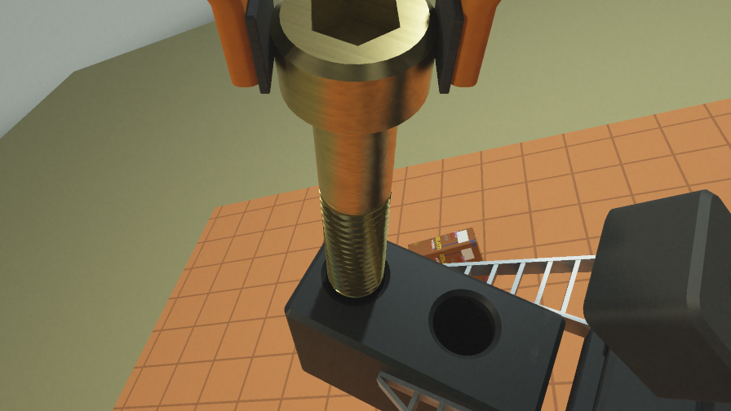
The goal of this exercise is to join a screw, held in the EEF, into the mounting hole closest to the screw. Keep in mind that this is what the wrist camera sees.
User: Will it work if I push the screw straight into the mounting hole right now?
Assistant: Yes. It's lined up and straight, so slide it straight in.

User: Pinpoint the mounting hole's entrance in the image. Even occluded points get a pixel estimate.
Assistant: (355,273)

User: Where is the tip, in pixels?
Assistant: (355,273)

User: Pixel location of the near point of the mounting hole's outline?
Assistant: (355,301)

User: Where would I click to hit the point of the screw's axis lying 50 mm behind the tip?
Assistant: (355,193)

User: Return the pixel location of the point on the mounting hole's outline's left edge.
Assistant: (325,273)

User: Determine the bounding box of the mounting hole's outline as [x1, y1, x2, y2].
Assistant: [325, 247, 385, 301]

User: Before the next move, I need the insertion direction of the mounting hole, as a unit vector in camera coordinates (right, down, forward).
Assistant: [-0.01, 0.54, 0.84]

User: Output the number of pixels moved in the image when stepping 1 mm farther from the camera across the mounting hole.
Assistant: 2.6

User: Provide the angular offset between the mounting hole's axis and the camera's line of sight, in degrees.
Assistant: 26°

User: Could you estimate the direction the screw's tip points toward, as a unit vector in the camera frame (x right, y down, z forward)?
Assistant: [-0.01, 0.54, 0.84]

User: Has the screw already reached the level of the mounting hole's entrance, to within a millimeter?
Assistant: Yes

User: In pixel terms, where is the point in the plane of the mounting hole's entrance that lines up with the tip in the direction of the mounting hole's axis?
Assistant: (355,273)

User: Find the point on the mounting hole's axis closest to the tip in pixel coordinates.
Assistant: (355,273)
